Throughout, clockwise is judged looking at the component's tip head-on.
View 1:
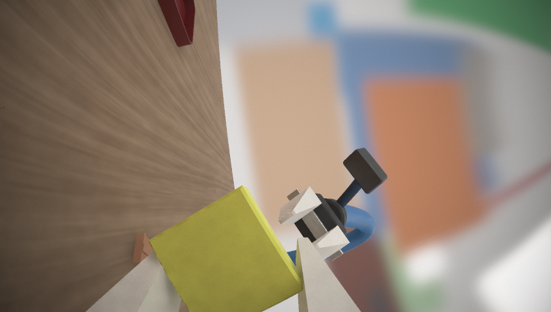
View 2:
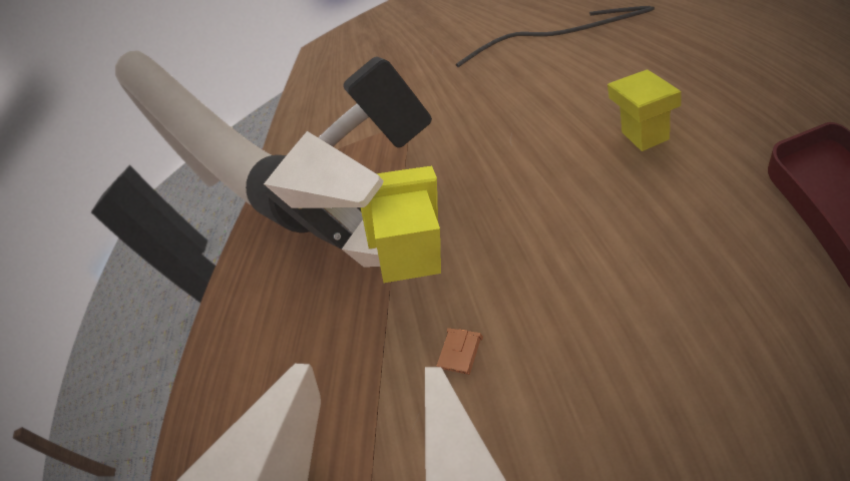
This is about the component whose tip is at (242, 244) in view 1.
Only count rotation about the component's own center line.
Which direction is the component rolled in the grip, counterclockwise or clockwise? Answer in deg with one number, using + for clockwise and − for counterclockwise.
31
